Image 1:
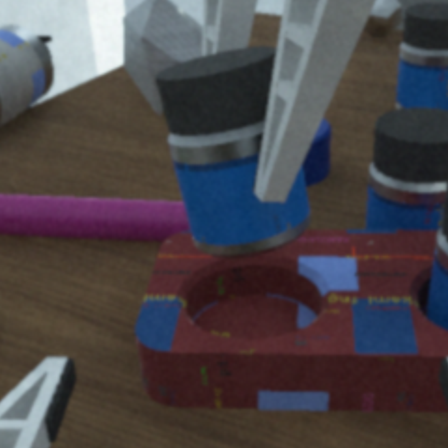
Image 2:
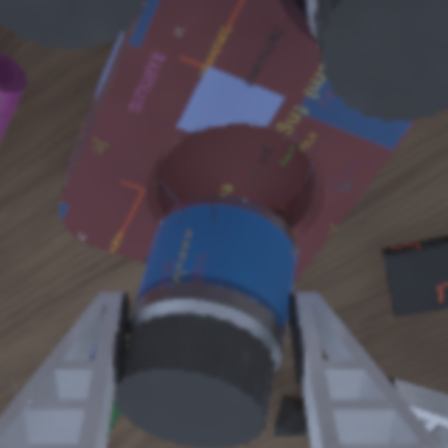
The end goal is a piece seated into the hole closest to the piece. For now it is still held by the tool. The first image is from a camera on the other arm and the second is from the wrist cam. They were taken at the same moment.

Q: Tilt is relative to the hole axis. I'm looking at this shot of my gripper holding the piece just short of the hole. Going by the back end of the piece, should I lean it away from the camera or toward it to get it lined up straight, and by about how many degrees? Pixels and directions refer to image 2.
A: Toward the camera, 6°
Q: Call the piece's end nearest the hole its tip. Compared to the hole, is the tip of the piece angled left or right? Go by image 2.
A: Right.
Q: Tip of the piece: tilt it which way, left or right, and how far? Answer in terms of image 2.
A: 11° to the left
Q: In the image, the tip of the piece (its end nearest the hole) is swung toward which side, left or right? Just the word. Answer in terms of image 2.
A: right
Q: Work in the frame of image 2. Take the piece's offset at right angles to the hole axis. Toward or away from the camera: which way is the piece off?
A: Toward the camera
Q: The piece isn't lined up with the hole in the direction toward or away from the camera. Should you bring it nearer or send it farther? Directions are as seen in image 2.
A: Farther
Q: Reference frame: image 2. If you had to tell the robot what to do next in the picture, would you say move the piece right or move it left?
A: I'd say move it right.
